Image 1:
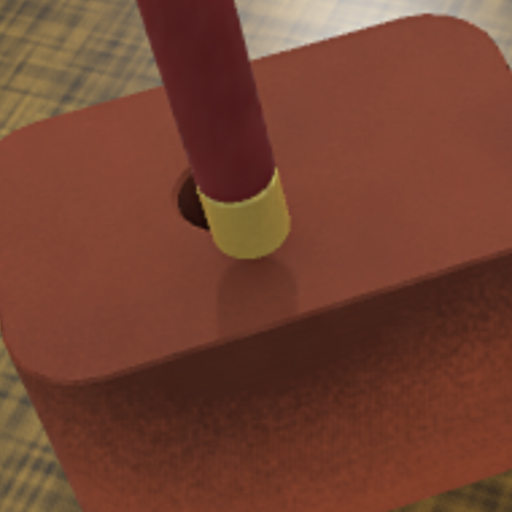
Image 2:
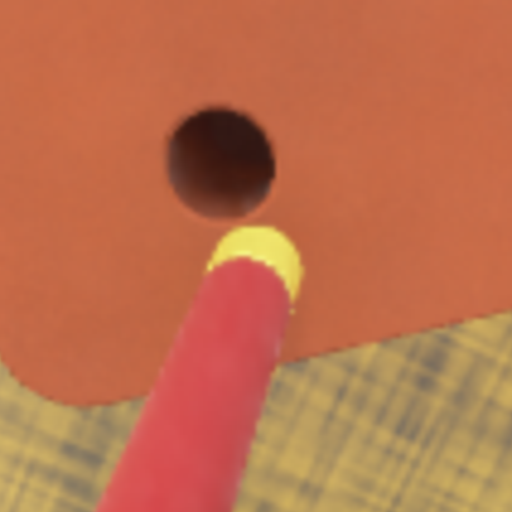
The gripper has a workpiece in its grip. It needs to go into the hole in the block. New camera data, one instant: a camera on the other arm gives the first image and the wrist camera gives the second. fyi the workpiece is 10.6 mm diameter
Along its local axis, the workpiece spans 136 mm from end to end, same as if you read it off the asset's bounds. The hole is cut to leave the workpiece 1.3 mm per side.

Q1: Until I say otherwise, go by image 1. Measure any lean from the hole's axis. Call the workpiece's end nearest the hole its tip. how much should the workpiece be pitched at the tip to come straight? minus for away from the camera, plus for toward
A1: +4°

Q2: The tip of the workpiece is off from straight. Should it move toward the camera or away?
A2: toward

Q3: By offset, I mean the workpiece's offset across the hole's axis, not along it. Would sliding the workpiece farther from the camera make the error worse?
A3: No

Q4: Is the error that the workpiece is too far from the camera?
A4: No

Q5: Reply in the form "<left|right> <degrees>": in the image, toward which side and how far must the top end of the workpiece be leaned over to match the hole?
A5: right 2

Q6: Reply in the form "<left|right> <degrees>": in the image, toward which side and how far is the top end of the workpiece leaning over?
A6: left 2

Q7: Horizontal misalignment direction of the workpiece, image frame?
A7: right

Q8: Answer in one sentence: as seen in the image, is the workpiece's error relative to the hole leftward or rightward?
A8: Its error is rightward.
